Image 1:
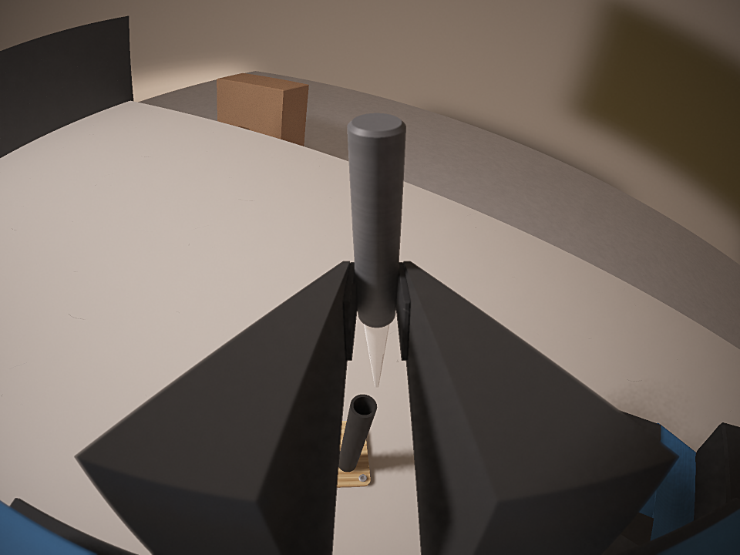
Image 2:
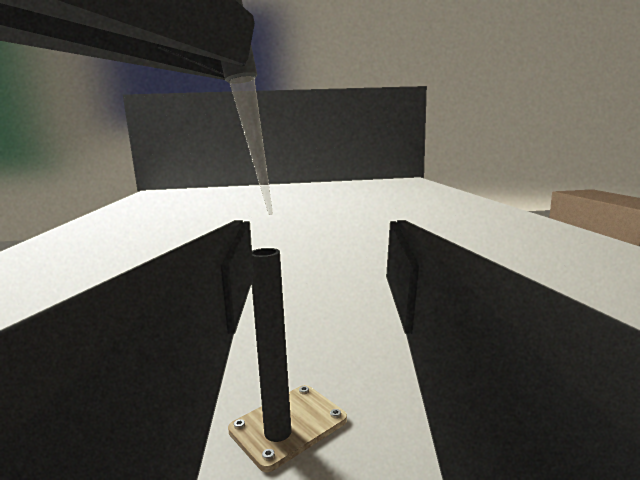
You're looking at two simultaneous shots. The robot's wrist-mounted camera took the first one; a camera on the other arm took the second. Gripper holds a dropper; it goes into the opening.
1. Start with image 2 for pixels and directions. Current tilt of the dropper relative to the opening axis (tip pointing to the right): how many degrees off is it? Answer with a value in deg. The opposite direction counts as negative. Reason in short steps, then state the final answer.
Tip at (270, 214)
50 mm back along its center line: (244, 91)
If it were straight, that would be at (262, 87)
The difference has a component of 18.0 px to the left
At about 2.57 px/mm, that's 18.0 / 2.57 = 7.0 mm
Its top leans asin(7.0 / 50) = 8° that way, so its tip points to the right
Final answer: 8

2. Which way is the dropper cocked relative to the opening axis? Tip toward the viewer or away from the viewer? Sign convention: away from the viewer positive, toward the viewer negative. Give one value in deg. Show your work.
If it were straight, the dropper would be seen about 79° from end-on
It's seen about 85° from end-on
Its top leans 85 - 79 = 6° away from the viewer, so its tip points toward the viewer
Final answer: -6

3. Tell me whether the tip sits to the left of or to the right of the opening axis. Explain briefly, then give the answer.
Tip at (270, 214), opening at (264, 252)
Gap along the axis ≈ 16.9 mm
Pushed straight in, it lands at (273, 253)
Its miss has a component of 8.7 px to the right
Scale that way ≈ 2.33 px/mm
Offset = 8.7 / 2.33 = 3.7 mm
Final answer: Right

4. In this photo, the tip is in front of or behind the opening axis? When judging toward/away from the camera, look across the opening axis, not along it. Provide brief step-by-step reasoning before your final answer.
Image 2: tip at (270, 214), opening at (264, 252)
Image 1: tip at (376, 385), opening at (363, 405)
Let g be the gap along the axis, d the offset away from image 2's camera, and s the offset to the right in image 2
s ≈ 3.7 mm
In image 2 it looks 15.5 mm out along the axis: 0.96 g + 0.28 d = 15.5
In image 1 it looks 3.2 mm across the axis (right is positive): -0.98 d + 0.22 s = 3.2
Solving: g = 16.9 mm, d = -2.4 mm
Final answer: In front
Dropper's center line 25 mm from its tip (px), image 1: (376, 358)
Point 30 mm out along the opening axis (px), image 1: (372, 374)
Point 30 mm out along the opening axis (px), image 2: (259, 183)
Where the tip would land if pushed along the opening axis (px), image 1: (371, 402)

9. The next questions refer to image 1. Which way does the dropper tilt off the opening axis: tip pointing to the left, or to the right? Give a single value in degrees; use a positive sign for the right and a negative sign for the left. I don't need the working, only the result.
8
